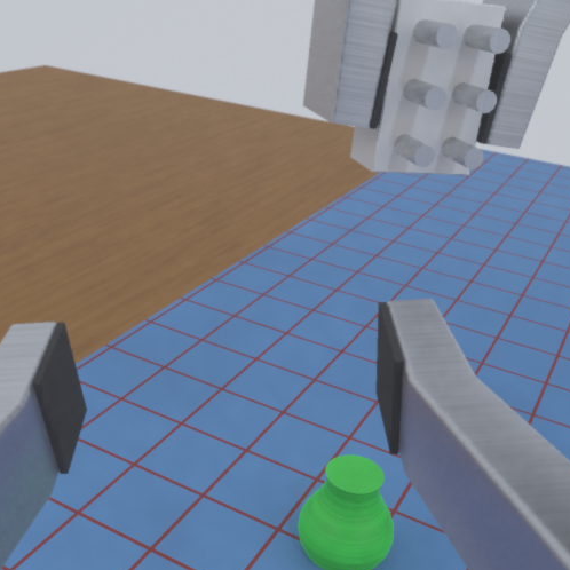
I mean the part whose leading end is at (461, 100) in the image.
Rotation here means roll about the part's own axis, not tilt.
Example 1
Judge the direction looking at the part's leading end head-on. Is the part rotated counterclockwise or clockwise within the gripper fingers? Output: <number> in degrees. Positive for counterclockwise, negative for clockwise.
4
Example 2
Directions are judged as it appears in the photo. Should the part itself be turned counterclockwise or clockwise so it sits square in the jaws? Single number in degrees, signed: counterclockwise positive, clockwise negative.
-4
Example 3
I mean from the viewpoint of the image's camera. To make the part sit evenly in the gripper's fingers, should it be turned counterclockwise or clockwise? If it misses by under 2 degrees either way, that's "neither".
Clockwise
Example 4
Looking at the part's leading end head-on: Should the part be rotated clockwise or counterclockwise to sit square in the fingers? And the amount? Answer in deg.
4 degrees clockwise
